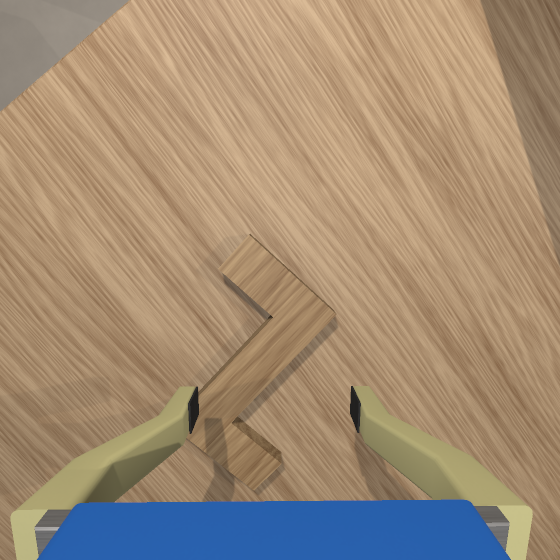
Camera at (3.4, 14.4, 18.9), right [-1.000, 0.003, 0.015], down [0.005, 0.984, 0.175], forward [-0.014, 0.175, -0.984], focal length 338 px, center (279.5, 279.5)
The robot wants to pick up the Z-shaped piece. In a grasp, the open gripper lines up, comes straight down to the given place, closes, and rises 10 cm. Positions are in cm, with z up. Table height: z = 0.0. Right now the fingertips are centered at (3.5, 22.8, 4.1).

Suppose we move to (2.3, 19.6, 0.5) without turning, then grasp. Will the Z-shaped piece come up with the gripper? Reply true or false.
true

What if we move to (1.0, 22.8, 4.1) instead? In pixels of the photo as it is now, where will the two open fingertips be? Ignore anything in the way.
(250, 399) and (401, 399)

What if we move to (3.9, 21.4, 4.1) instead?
(188, 371) and (342, 371)

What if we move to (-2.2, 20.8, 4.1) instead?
(319, 358) and (473, 357)

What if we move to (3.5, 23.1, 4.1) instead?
(198, 405) and (350, 404)

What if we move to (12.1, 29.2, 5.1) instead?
(17, 536) and (169, 535)
